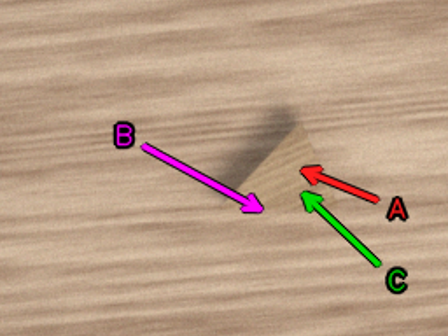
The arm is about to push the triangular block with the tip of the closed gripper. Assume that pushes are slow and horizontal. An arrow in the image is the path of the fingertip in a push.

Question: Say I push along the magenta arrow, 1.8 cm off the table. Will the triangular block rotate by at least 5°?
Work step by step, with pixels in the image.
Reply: The push goes from (144, 146) to (259, 209).
In the image, it goes mostly right.
The center of mass is at (287, 179).
The push's line passes below the center of mass.
Pushing right, below the center of mass, turns it counterclockwise.
Answer: Yes
